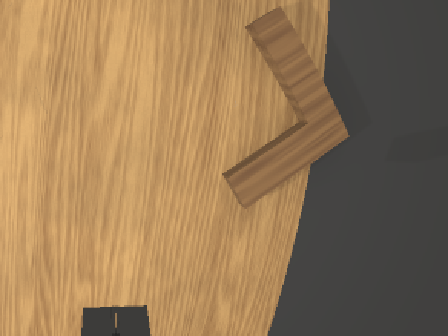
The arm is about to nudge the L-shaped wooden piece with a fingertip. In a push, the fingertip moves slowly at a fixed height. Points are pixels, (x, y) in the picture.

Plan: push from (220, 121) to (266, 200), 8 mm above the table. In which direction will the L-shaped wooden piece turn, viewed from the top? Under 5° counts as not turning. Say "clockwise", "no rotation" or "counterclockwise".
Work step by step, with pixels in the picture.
In the picture, it goes mostly down.
The center of mass is at (290, 114).
The push's line passes left of the center of mass.
Pushing down, left of the center of mass, turns it counterclockwise.
Answer: counterclockwise
